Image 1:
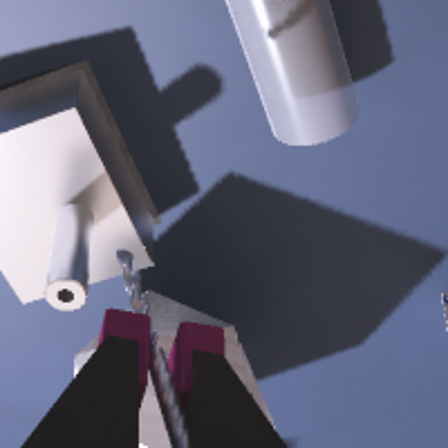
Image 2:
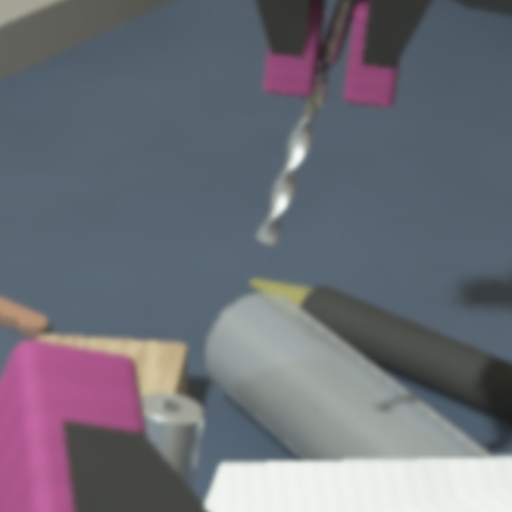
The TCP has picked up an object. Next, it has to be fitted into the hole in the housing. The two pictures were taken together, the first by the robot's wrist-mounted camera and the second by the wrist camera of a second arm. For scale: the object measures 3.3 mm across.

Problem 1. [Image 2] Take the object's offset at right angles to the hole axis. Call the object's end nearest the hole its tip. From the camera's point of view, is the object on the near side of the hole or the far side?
The far side.
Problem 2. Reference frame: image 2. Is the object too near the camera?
No
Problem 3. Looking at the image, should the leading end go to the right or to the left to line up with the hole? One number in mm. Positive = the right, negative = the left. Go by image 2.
-10.7
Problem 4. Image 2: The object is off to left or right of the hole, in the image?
Right
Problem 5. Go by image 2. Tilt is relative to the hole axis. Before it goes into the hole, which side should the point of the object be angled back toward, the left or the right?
It should be angled back toward the right.
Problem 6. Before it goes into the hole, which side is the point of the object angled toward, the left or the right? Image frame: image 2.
It's angled toward the left.
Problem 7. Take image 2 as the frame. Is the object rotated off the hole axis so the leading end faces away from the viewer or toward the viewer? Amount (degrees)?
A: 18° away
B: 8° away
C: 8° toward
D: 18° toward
C
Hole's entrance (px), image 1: (65, 295)
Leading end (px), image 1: (124, 253)
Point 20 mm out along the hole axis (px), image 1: (58, 358)
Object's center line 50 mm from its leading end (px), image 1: (179, 434)
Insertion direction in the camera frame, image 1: [-0.10, -0.64, 0.77]
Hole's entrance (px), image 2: (170, 406)
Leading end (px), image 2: (265, 241)
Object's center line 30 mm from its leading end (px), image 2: (325, 66)
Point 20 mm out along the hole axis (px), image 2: (188, 283)
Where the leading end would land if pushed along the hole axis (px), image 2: (249, 345)
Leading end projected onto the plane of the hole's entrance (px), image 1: (126, 198)
